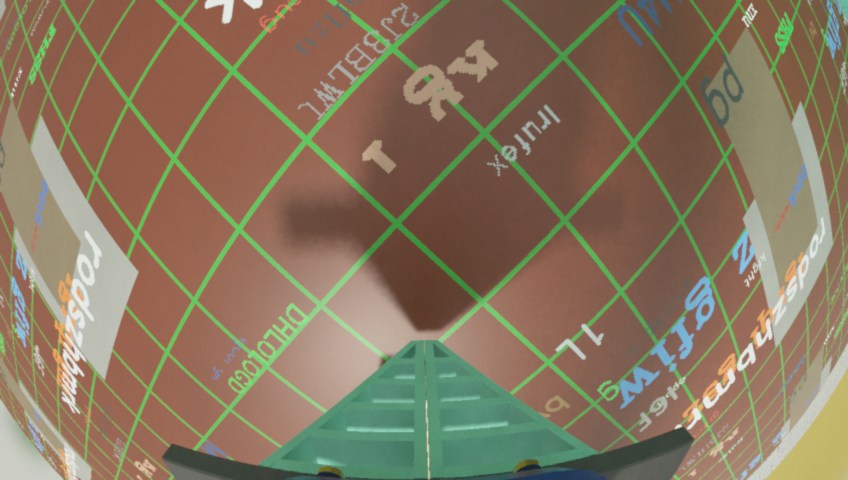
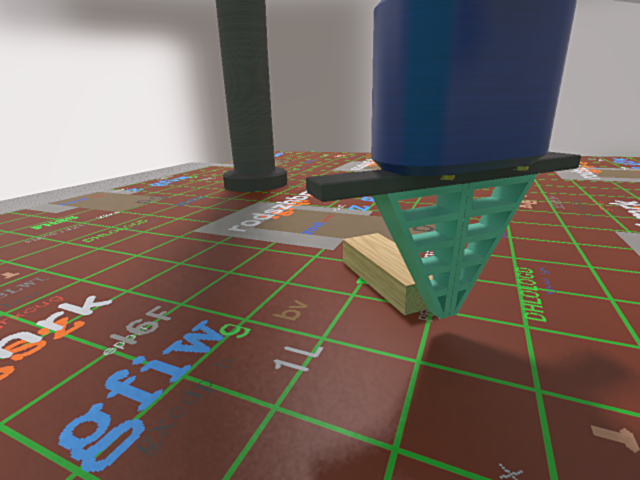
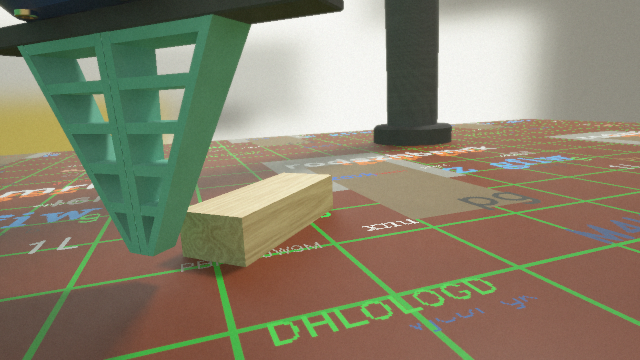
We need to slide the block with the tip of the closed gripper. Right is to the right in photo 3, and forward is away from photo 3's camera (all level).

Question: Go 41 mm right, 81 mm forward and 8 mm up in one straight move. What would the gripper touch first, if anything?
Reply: The block
